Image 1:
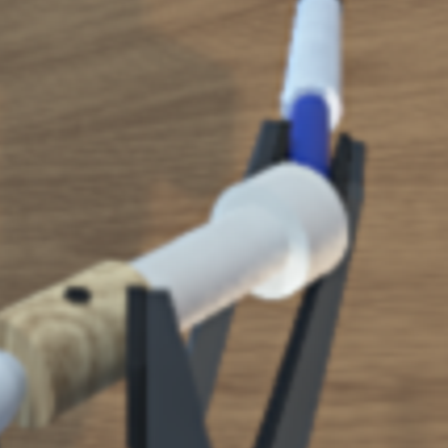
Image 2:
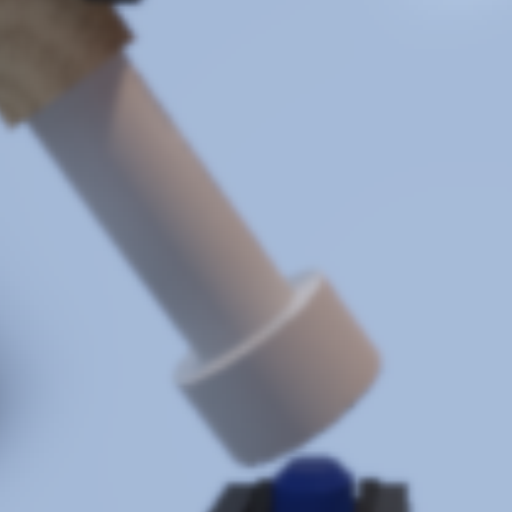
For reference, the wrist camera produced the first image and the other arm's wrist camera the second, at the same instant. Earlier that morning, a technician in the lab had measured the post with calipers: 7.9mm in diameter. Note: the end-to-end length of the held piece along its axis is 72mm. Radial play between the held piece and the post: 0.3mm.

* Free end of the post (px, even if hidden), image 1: (301, 215)
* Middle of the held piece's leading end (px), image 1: (300, 219)
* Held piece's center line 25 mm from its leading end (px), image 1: (189, 279)
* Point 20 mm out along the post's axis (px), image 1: (295, 274)
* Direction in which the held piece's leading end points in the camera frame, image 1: [0.67, -0.30, 0.68]
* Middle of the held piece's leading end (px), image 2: (308, 409)
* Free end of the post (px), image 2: (312, 463)
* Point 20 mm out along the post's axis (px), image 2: (305, 255)
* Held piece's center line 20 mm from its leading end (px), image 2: (184, 239)
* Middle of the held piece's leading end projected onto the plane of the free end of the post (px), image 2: (310, 458)
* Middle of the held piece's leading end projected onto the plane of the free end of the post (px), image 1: (301, 205)
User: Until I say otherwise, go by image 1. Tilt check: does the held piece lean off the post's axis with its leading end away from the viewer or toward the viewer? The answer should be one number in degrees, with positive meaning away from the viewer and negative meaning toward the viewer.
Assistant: -2
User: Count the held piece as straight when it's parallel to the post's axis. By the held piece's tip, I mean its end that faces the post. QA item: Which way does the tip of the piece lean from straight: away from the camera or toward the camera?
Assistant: The tip leans 2° toward the camera.
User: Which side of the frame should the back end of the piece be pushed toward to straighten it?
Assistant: Right
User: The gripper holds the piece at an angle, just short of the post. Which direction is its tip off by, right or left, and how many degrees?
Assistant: Right, 33 degrees
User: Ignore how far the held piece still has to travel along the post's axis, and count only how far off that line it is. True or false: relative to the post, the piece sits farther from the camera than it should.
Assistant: False
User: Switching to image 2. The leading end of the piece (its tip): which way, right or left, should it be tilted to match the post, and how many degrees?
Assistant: Left, 33°
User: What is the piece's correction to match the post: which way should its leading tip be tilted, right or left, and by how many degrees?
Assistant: Left, 33 degrees
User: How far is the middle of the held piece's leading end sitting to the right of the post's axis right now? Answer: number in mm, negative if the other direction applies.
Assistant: 0
